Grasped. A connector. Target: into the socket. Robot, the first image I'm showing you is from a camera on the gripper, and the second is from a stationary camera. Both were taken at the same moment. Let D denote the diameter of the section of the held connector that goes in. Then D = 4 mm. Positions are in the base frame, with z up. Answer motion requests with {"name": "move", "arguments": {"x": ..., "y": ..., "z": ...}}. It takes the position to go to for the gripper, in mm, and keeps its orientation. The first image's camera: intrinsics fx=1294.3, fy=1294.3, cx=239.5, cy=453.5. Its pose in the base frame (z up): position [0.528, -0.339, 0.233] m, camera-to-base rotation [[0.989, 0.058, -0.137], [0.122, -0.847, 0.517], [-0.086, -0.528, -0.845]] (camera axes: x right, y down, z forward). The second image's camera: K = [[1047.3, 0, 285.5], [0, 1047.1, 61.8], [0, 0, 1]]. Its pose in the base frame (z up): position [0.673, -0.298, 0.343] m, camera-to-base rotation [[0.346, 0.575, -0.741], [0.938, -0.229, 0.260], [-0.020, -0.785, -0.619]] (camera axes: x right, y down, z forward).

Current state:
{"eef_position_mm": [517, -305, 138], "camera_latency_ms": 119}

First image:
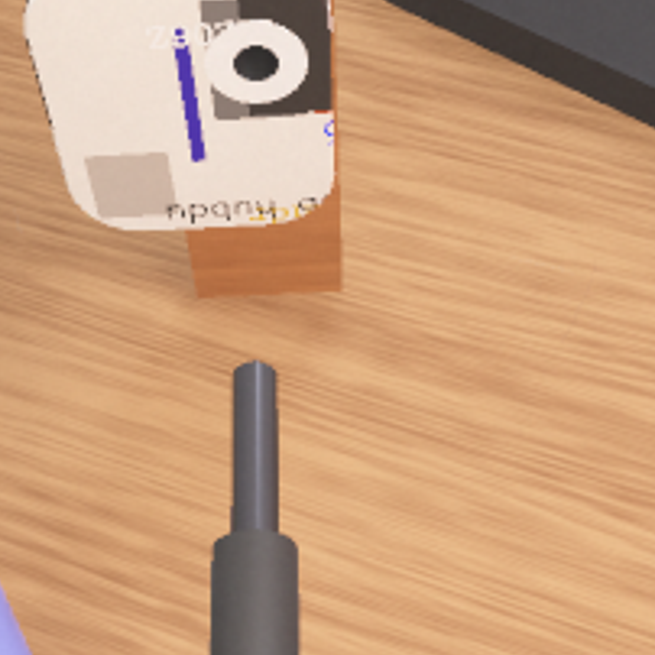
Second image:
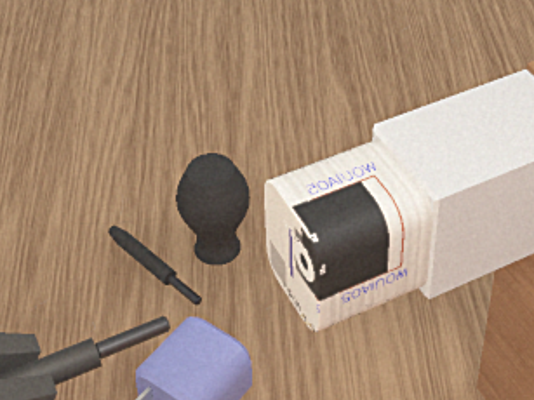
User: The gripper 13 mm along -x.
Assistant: {"name": "move", "arguments": {"x": 504, "y": -305, "z": 138}}
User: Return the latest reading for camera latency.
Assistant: 119 ms
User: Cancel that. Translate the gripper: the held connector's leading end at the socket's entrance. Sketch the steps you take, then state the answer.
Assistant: Now at [517, -305, 138]
Move by [-4, 36, 2]
x: 517 - 4 = 513
y: -305 + 36 = -269
z: 138 + 2 = 140
Final answer: {"name": "move", "arguments": {"x": 513, "y": -269, "z": 140}}
